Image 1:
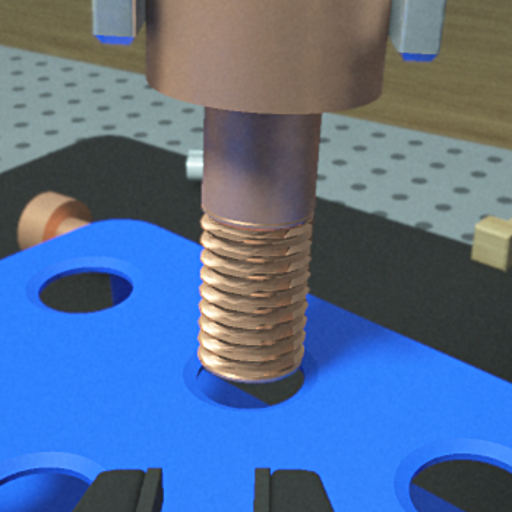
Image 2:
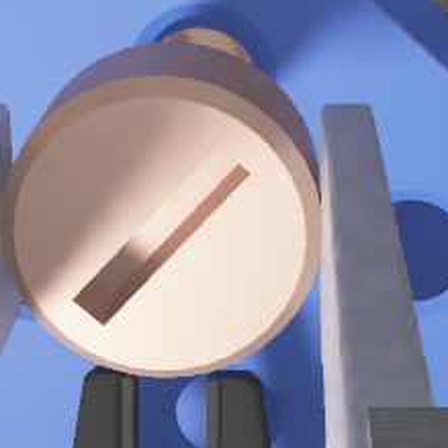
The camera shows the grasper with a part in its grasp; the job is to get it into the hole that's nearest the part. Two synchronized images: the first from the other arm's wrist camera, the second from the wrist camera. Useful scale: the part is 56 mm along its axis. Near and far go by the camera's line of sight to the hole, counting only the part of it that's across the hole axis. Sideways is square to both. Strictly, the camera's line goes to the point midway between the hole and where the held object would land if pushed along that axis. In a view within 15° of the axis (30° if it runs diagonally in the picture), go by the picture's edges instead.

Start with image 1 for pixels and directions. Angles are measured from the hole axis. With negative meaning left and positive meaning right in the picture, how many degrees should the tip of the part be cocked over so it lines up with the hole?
3.6°
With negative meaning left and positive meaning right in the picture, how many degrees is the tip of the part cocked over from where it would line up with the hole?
-3.6°
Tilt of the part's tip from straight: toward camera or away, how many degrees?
Toward, 5.1°
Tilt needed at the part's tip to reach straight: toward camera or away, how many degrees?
Away, 5.1°
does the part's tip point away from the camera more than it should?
no
